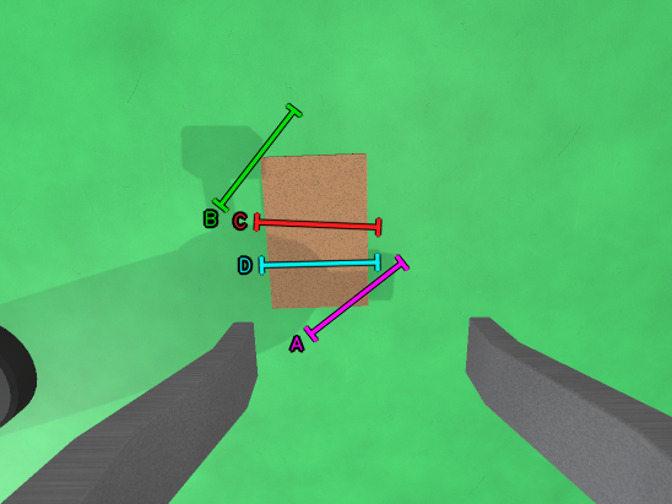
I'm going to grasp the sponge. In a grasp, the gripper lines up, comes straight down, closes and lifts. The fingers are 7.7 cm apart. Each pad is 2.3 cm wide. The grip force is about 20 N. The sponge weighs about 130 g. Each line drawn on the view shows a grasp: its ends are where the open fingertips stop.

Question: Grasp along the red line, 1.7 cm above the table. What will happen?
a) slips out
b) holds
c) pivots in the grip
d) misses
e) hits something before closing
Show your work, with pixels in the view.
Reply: Open fingertips: (256, 222) and (378, 227)
Way in: clear.
The fingers overlap it by 0.9 cm from their tips.
Width at the pads: 6.3 cm
Once gripped, the pads press on it about 5° from head-on.
Weight: about 130 g
Center of mass: (317, 230), 0.5 cm horizontally from the middle of where it's gripped
The pads can hold that.
Answer: b
